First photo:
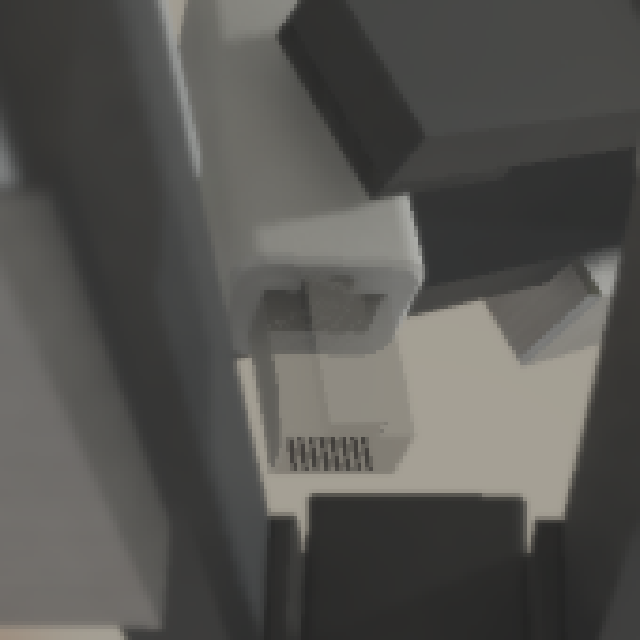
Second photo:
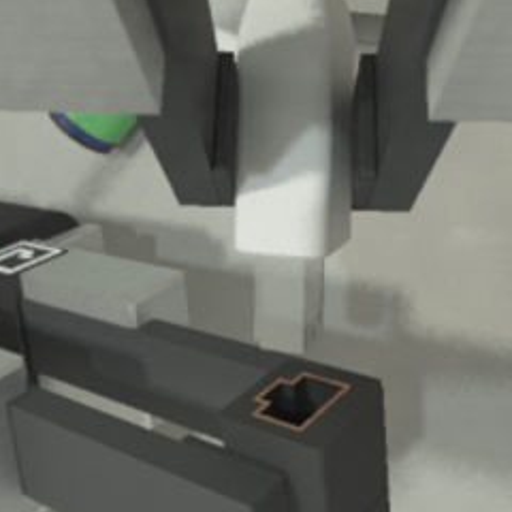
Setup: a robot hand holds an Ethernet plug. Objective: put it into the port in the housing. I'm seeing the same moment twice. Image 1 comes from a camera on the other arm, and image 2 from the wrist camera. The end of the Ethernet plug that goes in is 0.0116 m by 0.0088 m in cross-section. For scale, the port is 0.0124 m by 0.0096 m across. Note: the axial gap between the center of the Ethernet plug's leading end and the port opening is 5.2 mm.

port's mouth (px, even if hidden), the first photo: (416, 539)
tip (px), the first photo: (342, 457)
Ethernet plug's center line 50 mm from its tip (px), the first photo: (265, 15)
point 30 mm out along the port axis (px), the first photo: (420, 259)
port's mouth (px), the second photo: (302, 400)
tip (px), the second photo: (292, 341)
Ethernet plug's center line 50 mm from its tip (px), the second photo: (299, 16)
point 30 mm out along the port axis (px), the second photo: (286, 205)
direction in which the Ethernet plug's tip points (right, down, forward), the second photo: [-0.01, 1.00, 0.09]
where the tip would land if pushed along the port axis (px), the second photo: (295, 371)
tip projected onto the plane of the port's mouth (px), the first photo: (340, 510)

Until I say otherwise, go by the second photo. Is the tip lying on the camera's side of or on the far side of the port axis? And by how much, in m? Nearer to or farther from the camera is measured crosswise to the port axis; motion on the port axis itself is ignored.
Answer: far side, 0.009 m

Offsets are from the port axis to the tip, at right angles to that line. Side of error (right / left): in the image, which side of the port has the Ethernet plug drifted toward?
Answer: Left

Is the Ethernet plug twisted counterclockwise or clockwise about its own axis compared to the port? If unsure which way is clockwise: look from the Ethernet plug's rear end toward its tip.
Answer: counterclockwise

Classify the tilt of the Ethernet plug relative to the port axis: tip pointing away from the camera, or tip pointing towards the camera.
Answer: towards

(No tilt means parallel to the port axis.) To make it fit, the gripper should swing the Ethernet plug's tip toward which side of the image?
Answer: Right
